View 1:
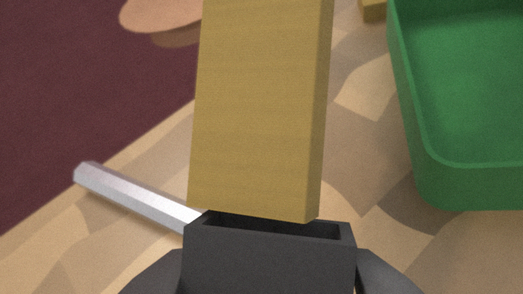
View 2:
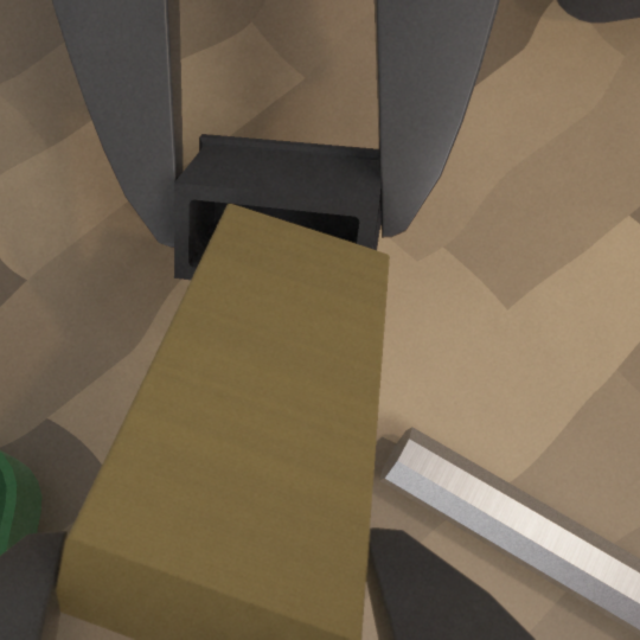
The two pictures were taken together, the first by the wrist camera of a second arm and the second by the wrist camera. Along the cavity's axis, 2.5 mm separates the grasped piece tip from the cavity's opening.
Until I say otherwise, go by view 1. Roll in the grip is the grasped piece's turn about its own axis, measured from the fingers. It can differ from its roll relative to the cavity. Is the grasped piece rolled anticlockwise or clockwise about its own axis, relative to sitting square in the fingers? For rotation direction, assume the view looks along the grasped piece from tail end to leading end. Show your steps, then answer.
Across its leading end, its midline runs from [199, 203] to [312, 219]
Square in the fingers, that would run from [192, 205] to [314, 217]
So it's rolled about 15° clockwise
Final answer: clockwise
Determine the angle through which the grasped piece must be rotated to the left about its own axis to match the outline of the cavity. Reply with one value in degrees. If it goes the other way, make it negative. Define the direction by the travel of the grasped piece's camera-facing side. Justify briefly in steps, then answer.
Across its leading end, its midline runs from [199, 203] to [312, 219]
Matched to the cavity, that would run from [193, 205] to [314, 217]
So it's rolled about 13° to the left
Final answer: -13
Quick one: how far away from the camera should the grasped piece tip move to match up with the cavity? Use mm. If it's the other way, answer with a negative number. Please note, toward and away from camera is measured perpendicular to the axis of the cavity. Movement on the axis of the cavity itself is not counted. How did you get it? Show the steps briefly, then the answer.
View 1: leading end at [252, 211], cavity at [273, 224]
View 2: leading end at [297, 258], cavity at [270, 242]
Let g be the gap along the axis, d the offset away from view 1's camera, and s the offset to the right in view 1
s ≈ -5.9 mm
In view 1 it looks 3.1 mm out along the axis: 0.97 g + 0.26 d + 0.01 s = 3.1
In view 2 it looks 1.0 mm out along the axis: 0.42 g + 0.83 d + 0.37 s = 1.0
Solving: g = 2.6 mm, d = 2.5 mm
Final answer: -2.5
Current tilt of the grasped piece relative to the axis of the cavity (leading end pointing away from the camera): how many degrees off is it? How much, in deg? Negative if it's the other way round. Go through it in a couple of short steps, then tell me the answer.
If it were straight, the grasped piece would be seen about 77° from end-on
It's seen about 81° from end-on
Its tail end leans 81 - 77 = 4° further from the camera, so its leading end points nearer to the camera
Final answer: -4
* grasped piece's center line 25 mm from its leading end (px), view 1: [259, 121]
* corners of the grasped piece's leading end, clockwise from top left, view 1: [184, 206], [211, 201], [319, 216], [305, 224]
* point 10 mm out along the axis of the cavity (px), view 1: [275, 187]
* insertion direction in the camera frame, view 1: [-0.07, 1.00, 0.05]
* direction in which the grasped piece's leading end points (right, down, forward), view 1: [-0.08, 1.00, -0.03]
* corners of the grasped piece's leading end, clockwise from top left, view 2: [227, 202], [390, 255], [365, 312], [211, 261]
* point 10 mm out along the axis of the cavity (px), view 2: [262, 262]
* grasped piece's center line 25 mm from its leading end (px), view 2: [279, 325]
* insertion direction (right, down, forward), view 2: [0.24, -0.48, 0.84]
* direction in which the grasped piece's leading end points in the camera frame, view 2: [0.24, -0.55, 0.80]
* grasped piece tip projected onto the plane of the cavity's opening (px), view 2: [299, 253]
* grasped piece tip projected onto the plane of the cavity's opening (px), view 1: [251, 220]
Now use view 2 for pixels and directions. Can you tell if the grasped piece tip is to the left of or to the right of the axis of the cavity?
right
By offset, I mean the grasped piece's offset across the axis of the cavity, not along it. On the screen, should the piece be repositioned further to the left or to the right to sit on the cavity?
It should be repositioned further to the left.
